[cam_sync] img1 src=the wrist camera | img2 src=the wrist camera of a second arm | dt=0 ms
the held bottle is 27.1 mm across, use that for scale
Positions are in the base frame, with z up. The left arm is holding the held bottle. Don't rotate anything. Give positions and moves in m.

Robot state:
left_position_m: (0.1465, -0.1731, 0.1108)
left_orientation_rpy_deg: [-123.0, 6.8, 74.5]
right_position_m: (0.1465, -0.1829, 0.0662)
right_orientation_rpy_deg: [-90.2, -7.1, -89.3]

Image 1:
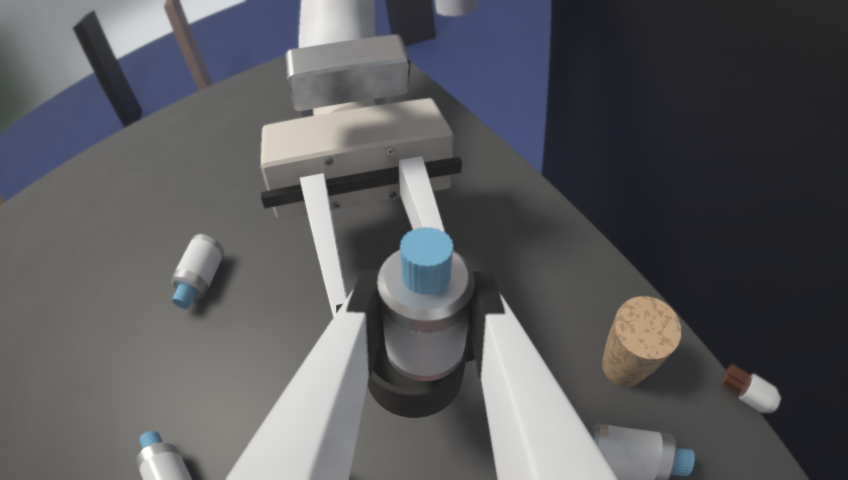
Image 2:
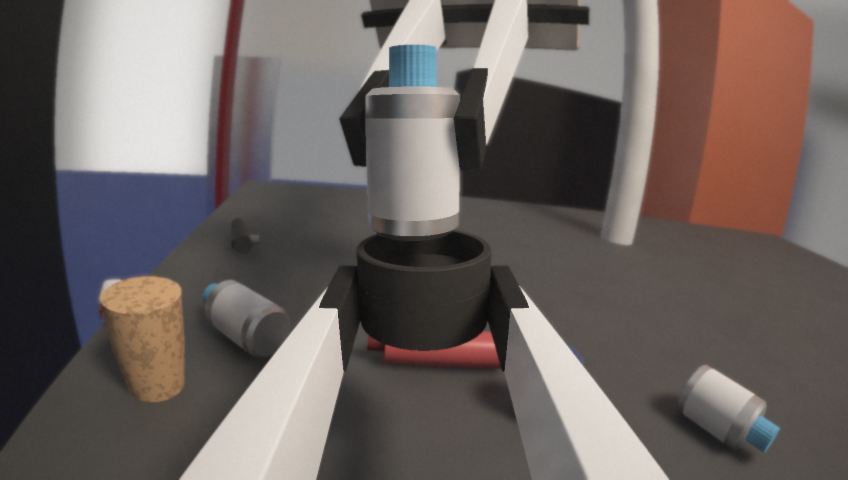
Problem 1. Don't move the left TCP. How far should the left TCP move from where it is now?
(0.0000, 0.0000, 0.0000)
